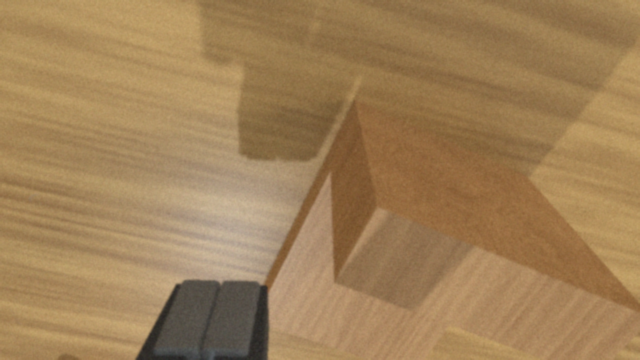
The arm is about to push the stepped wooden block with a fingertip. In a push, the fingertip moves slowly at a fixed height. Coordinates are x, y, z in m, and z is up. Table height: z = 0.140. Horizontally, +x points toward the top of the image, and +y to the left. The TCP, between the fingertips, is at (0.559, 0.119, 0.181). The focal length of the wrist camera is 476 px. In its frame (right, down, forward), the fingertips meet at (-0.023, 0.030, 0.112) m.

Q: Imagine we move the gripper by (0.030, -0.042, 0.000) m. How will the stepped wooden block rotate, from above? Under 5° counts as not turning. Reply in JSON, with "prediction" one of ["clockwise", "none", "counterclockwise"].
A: {"prediction": "clockwise"}
